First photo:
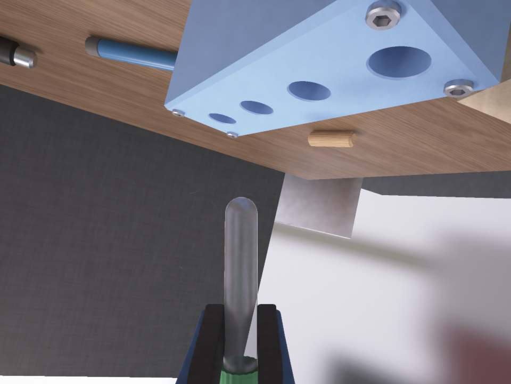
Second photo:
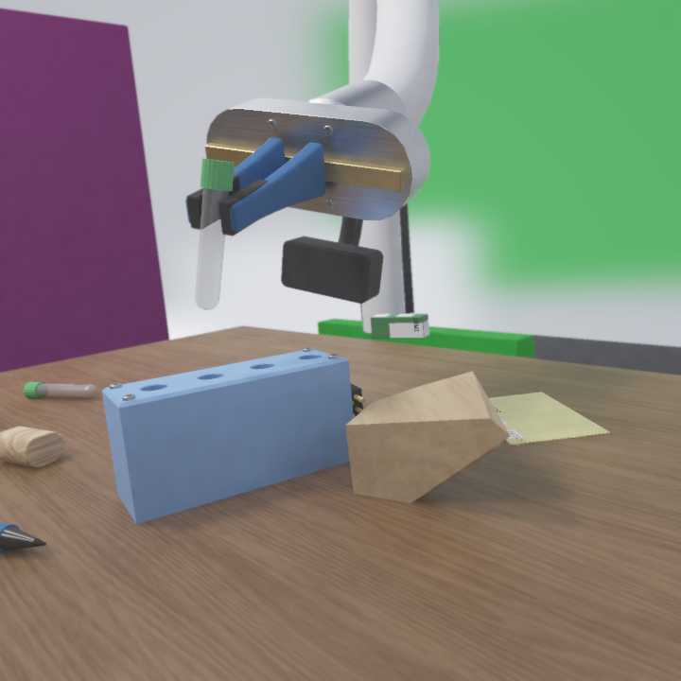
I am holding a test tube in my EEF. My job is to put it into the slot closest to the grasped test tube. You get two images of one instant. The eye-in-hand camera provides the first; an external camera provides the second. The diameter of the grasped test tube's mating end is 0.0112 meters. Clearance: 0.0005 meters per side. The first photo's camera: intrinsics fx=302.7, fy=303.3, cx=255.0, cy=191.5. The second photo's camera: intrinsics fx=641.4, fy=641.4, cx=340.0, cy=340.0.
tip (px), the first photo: [241, 197]
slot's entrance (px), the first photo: [256, 108]
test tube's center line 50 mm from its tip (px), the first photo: [240, 347]
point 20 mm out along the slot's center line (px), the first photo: [243, 162]
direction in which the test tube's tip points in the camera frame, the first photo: [0.00, -0.99, 0.11]
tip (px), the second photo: [206, 309]
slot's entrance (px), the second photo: [210, 376]
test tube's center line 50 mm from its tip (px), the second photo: [215, 201]
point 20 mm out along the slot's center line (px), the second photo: [205, 335]
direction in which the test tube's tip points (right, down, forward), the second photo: [-0.13, 0.96, 0.25]
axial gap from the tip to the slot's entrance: 32.3 mm
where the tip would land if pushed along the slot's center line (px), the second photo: [214, 376]
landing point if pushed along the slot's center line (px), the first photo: [262, 109]
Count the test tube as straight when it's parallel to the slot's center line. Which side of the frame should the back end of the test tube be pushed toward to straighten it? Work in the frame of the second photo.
Left
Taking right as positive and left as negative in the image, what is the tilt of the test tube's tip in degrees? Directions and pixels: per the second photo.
-11°
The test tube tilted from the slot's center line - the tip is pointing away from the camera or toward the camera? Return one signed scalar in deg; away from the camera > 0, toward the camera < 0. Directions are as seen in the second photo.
7
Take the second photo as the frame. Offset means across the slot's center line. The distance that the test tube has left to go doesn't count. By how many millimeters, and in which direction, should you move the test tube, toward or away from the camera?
1.0 mm away from the camera
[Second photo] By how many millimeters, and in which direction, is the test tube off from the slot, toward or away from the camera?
1.0 mm toward the camera
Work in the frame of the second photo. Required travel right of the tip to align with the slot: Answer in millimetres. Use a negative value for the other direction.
-1.8
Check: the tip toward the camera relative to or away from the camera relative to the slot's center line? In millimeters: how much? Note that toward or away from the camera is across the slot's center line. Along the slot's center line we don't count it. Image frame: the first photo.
toward, 0.4 mm
